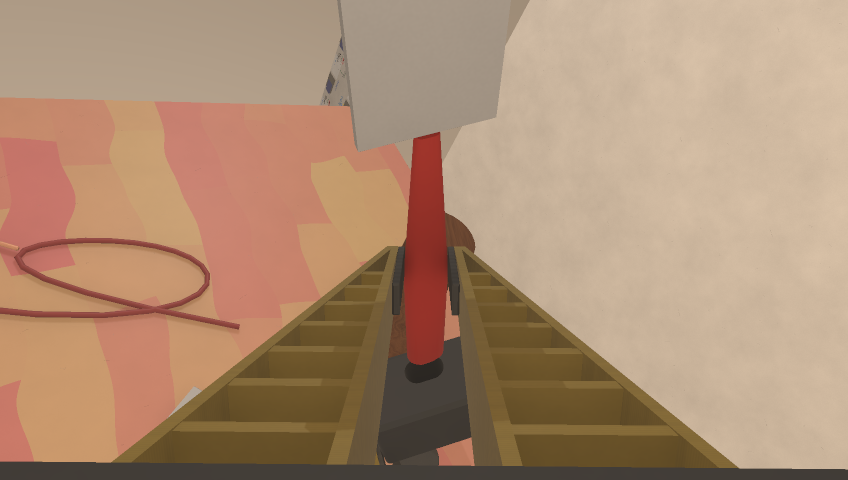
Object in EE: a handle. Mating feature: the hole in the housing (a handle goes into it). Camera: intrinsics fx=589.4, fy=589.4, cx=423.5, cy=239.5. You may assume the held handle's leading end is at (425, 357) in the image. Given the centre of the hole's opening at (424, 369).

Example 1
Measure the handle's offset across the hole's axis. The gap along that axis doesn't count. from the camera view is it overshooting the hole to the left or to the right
to the right
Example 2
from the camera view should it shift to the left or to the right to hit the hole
to the left
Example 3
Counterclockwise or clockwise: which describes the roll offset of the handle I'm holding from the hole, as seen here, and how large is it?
Counterclockwise, 5°.
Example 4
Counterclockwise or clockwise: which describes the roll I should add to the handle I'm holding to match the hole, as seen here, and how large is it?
Clockwise, 5°.
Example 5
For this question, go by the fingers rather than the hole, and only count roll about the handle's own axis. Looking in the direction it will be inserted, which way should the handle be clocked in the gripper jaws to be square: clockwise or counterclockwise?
Clockwise
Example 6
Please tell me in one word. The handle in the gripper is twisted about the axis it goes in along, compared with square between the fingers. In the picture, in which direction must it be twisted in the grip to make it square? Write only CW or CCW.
CW
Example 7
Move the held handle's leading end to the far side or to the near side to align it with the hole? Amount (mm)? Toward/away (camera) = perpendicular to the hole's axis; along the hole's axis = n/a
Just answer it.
far side, 4.1 mm
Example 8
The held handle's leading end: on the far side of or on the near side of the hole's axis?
near side
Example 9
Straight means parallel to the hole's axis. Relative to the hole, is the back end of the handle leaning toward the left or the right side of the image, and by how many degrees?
Toward the right side, 6 degrees
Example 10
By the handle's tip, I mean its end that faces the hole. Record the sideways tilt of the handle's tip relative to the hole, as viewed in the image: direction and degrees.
Left, 6°
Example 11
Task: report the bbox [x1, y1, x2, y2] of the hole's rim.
[404, 355, 443, 383]
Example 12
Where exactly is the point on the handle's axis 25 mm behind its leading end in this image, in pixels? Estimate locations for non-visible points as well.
(425, 319)
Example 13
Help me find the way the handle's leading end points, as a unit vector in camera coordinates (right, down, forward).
[0.00, 0.62, 0.79]
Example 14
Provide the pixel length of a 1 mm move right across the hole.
2.7
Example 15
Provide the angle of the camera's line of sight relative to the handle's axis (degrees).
27°
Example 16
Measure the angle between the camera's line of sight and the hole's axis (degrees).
25°
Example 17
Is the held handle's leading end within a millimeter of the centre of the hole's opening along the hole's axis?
no
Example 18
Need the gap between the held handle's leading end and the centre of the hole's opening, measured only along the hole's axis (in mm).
17.2 mm
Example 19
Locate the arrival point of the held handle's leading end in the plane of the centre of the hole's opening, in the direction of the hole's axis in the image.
(430, 378)
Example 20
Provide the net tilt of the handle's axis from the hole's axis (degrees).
6°
